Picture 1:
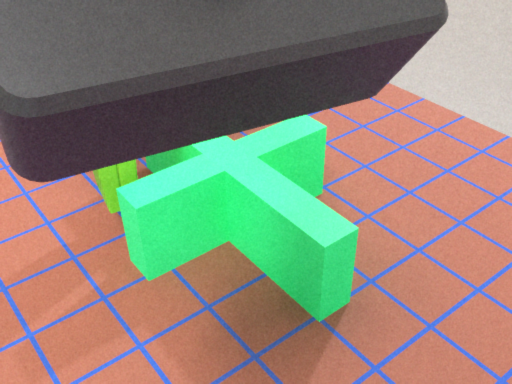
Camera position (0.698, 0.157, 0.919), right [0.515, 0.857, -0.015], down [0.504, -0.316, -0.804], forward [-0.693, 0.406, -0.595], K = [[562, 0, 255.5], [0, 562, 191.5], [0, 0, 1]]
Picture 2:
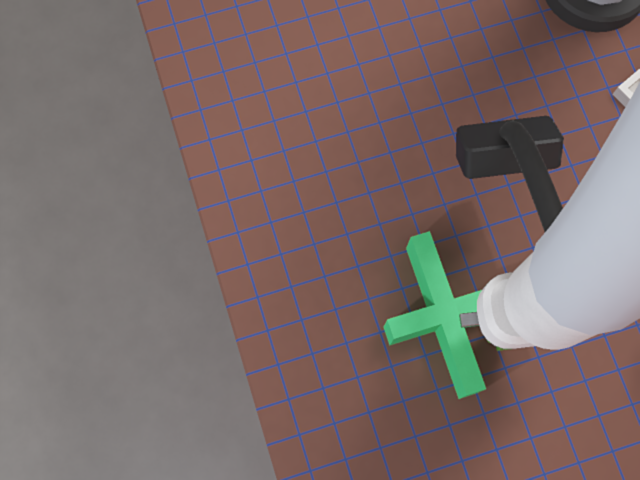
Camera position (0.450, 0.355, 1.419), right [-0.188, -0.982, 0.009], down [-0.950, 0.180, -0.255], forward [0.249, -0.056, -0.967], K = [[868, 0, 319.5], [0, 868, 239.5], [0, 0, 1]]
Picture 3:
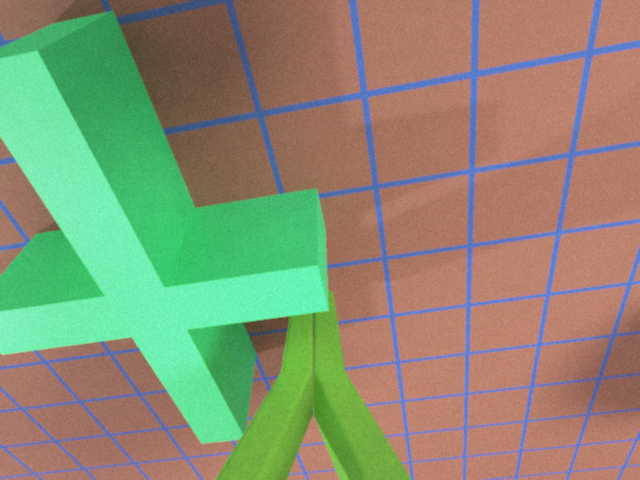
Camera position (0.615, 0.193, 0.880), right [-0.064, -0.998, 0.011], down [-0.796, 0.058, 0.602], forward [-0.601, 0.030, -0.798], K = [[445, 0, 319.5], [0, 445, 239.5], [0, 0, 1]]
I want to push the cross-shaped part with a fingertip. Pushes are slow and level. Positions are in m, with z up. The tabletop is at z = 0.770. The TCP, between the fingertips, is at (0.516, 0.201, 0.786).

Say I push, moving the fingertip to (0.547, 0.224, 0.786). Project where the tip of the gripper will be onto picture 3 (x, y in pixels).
(216, 238)

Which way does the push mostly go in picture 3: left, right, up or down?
left

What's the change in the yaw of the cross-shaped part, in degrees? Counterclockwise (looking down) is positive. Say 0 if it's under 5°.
25

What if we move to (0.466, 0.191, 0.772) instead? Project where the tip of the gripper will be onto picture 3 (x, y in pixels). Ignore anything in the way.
(346, 375)

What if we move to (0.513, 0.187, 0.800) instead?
(362, 355)

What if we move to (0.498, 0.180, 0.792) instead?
(382, 365)
